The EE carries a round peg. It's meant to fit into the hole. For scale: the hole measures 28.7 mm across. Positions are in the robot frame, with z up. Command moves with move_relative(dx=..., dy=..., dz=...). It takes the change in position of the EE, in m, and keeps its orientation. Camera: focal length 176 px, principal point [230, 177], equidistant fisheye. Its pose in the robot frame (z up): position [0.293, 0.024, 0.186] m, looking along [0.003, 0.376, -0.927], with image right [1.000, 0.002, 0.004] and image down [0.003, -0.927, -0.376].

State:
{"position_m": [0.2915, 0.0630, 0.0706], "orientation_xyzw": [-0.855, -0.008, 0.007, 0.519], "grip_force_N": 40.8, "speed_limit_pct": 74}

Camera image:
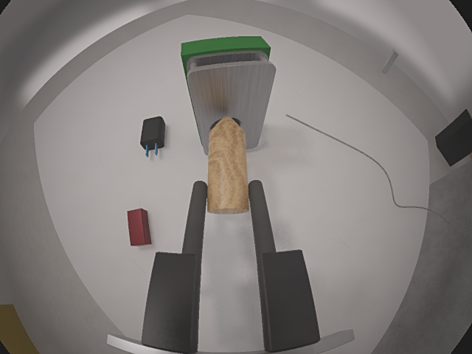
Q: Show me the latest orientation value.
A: [-0.855, -0.008, 0.007, 0.519]

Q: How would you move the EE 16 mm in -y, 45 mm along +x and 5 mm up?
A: move_relative(dx=0.0450, dy=-0.0160, dz=0.0050)
